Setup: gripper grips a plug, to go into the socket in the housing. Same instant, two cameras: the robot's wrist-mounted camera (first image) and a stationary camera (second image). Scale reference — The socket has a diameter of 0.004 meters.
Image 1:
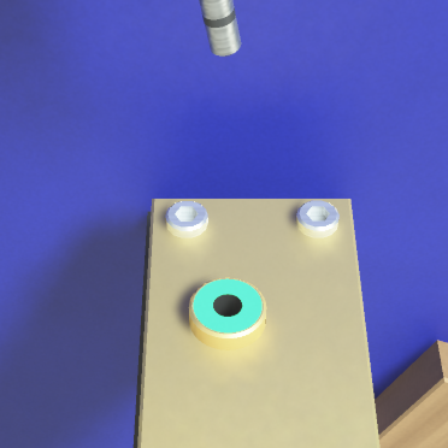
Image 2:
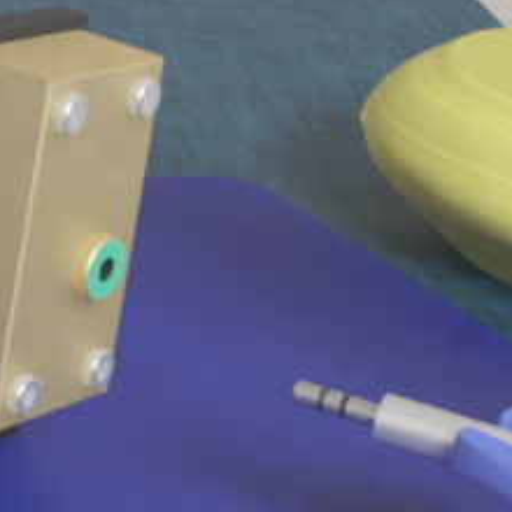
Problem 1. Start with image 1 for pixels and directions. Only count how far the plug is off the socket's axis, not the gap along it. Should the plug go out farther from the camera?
No

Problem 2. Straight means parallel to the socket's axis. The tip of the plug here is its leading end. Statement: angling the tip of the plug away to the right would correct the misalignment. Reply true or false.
false

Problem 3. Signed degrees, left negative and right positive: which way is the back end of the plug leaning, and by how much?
-10.7°

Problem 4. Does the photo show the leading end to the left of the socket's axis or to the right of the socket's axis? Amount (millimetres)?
0.5 mm left

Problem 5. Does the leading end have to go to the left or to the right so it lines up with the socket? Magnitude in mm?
0.5 mm right
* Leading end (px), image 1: [226, 49]
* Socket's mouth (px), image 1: [227, 305]
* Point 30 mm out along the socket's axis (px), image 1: [230, 136]
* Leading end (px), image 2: [295, 390]
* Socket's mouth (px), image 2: [106, 269]
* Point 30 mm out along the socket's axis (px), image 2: [267, 331]
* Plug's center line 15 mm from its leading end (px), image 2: [388, 419]
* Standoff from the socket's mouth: 36.1 mm
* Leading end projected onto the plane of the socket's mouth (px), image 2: [99, 314]
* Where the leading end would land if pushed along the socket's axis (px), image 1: [224, 264]
